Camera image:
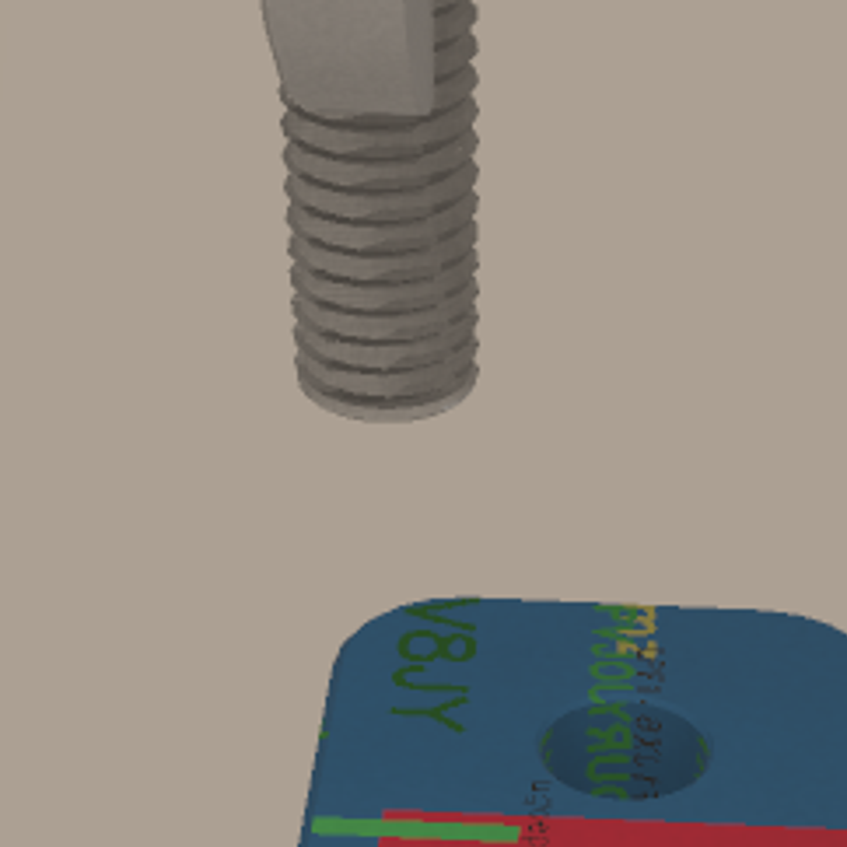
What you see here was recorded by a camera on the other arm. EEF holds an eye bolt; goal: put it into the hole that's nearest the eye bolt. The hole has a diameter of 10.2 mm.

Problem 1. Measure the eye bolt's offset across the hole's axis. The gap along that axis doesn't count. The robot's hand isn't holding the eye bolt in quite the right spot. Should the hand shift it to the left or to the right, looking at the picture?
It should shift it to the right.
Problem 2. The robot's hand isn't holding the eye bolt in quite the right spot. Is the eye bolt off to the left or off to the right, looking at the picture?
It's off to the left.
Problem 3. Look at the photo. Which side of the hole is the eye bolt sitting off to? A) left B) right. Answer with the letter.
A
